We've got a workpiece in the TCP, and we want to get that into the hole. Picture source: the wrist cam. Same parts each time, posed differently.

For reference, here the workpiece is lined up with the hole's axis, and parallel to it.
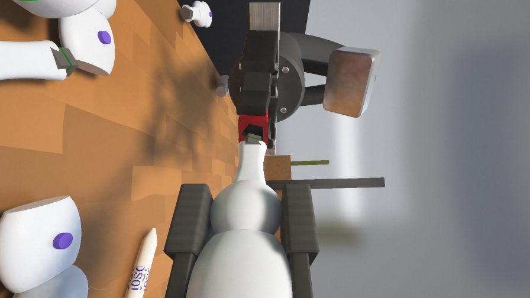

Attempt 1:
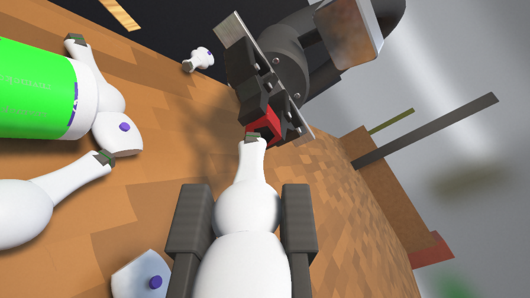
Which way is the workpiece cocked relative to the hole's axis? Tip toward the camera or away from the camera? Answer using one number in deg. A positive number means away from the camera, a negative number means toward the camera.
-2
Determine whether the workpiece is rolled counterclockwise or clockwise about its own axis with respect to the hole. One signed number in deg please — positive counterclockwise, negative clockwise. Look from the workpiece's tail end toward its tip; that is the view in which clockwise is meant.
-20
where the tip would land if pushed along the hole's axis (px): (253, 127)

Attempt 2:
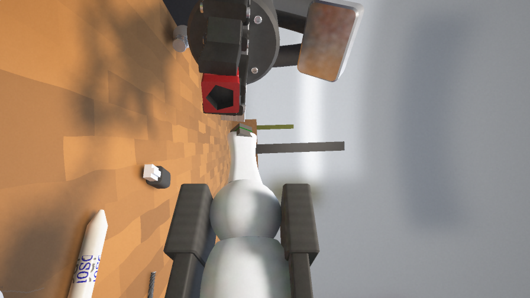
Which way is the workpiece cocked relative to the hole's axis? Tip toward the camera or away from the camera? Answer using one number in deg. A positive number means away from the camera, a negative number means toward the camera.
0
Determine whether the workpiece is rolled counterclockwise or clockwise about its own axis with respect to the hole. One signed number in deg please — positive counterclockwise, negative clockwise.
-6
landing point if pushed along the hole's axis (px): (241, 129)

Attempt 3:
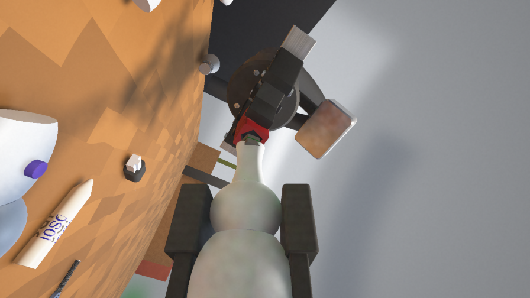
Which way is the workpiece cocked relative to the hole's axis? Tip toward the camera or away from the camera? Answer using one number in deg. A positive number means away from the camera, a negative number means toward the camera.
1
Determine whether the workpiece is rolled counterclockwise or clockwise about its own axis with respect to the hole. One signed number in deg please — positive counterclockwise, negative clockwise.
25
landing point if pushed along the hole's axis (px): (251, 131)

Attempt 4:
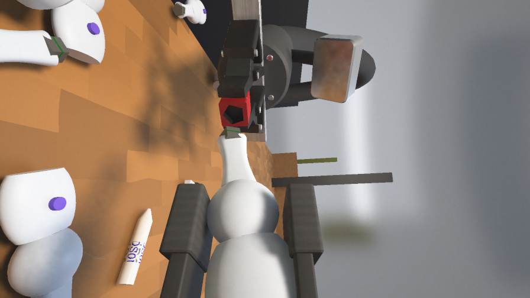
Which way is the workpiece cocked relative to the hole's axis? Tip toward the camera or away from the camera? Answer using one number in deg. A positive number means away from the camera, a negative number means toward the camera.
-3
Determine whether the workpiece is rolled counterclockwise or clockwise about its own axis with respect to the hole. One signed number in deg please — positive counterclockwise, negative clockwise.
-2
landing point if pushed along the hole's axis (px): (236, 113)

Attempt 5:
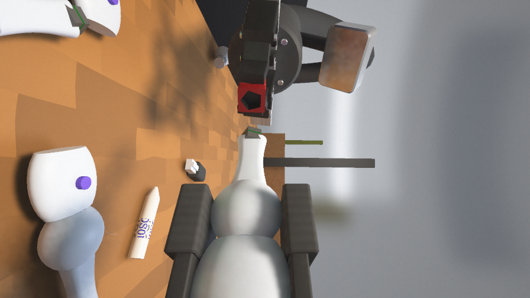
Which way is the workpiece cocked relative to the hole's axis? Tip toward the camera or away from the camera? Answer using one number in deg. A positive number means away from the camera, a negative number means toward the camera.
-1
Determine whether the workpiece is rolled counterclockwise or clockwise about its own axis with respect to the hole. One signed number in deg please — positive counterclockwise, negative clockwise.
3
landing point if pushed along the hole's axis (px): (254, 107)

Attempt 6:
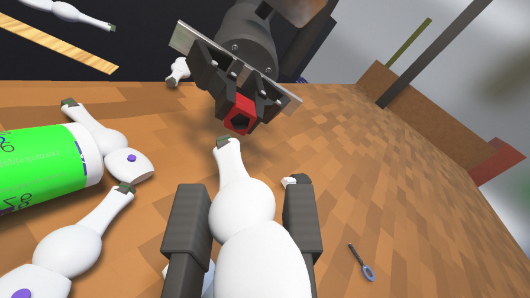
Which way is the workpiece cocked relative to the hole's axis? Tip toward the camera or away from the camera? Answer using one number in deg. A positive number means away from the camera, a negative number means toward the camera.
4
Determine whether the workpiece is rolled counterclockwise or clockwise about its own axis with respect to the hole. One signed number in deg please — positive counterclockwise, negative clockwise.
-28
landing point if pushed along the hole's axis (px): (226, 114)
